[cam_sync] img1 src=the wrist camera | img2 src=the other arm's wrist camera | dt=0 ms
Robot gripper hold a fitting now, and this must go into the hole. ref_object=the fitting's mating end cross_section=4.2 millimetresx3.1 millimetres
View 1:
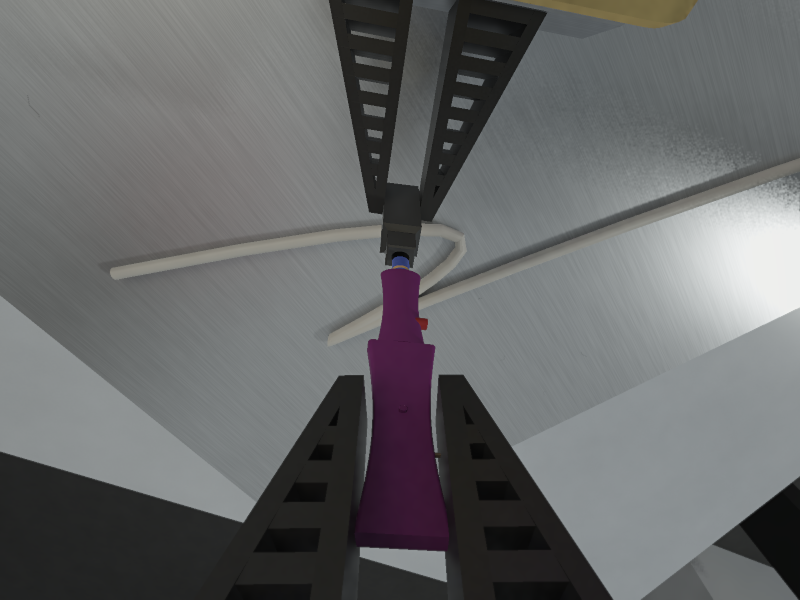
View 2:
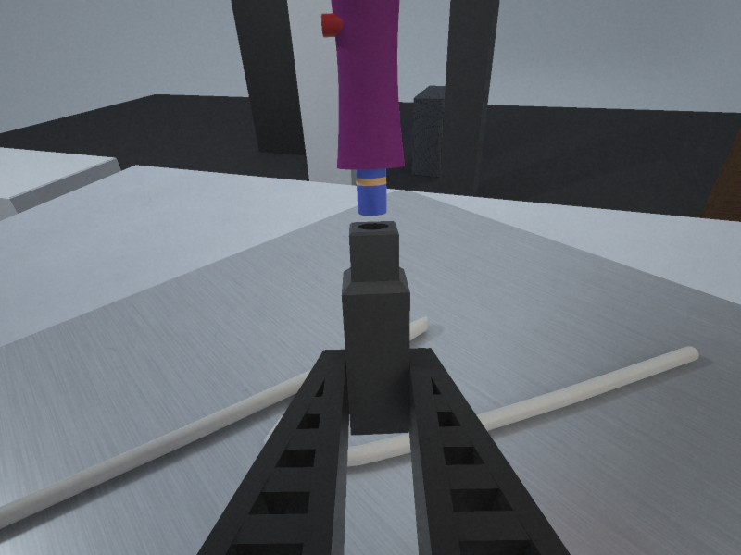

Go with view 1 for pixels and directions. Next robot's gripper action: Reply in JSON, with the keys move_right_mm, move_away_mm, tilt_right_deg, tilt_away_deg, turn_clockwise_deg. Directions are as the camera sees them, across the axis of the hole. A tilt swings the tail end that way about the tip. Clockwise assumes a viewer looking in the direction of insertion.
{"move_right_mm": -0.1, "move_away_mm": 0.0, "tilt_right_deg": 0, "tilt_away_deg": 0, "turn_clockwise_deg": 0}
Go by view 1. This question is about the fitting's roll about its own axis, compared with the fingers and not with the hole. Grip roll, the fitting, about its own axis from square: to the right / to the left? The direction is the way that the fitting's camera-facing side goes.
right
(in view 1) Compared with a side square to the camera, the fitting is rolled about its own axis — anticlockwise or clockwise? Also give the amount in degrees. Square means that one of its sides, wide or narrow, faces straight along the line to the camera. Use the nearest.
8° clockwise
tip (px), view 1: (400,261)
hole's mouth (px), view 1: (400,257)
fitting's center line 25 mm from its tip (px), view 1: (400,327)
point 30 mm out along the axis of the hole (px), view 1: (400,337)
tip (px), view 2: (372,213)
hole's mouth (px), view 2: (373,226)
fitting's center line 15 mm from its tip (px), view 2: (368,99)
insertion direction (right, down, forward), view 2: [0.03, 0.91, 0.42]
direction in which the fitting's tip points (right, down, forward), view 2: [0.03, 0.91, 0.42]
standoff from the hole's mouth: 2.0 mm
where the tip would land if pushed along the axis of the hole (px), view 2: (372,226)
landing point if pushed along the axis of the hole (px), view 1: (400,257)
